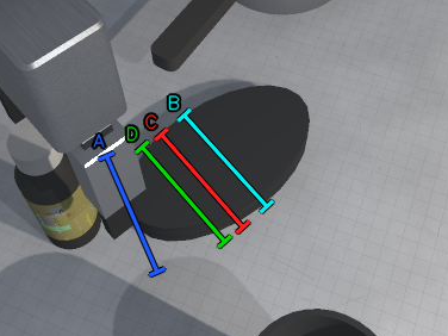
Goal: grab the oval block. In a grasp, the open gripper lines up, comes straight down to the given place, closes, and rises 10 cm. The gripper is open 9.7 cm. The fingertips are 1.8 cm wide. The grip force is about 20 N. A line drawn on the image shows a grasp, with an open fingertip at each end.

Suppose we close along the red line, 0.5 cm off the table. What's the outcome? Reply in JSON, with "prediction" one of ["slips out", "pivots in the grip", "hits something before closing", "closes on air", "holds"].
{"prediction": "holds"}
